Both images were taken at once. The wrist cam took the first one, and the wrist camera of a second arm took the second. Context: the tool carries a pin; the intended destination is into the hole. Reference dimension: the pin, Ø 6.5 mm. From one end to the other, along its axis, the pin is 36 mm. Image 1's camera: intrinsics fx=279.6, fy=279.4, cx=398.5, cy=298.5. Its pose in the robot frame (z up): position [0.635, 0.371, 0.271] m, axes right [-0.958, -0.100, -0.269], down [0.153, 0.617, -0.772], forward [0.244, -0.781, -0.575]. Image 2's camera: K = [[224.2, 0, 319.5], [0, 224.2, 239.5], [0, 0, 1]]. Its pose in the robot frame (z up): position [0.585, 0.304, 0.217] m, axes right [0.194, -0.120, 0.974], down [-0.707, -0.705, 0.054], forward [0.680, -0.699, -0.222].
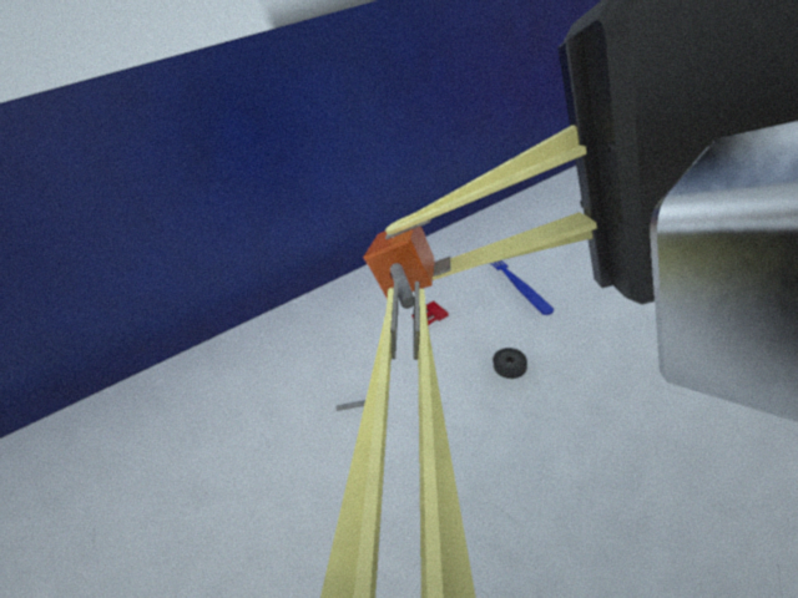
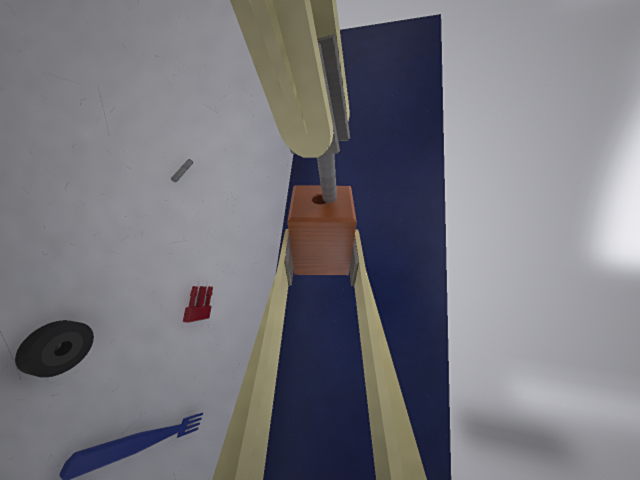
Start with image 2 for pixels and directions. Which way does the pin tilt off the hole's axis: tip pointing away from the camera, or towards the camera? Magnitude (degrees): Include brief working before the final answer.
If it were straight, the pin would be seen about 55° from end-on
It's seen about 39° from end-on
Its tail end leans 55 - 39 = 16° towards the camera, so its tip points away from the camera
Final answer: Away, 16°
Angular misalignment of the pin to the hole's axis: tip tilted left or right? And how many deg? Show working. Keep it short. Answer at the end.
Tip at (329, 198)
20 mm back along its center line: (326, 164)
If it were straight, that would be at (331, 155)
The difference has a component of 4.9 px left
At about 2.57 px/mm, that's 4.9 / 2.57 = 1.9 mm
Its tail end leans asin(1.9 / 20) = 5° that way, so its tip points right
Final answer: Right, 5°
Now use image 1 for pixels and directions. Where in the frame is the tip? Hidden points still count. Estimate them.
(396, 268)
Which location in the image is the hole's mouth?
(397, 275)
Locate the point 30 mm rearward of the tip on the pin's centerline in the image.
(405, 295)
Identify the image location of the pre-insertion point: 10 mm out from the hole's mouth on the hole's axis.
(394, 283)
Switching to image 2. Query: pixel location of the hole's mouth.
(319, 198)
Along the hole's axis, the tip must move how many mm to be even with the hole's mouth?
2.0 mm
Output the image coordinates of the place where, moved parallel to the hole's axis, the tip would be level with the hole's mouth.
(329, 201)
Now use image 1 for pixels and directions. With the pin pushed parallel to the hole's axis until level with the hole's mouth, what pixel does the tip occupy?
(396, 266)
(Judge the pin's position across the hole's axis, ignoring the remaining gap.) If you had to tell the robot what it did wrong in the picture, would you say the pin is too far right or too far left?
I'd say it's too far left.
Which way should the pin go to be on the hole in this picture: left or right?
right
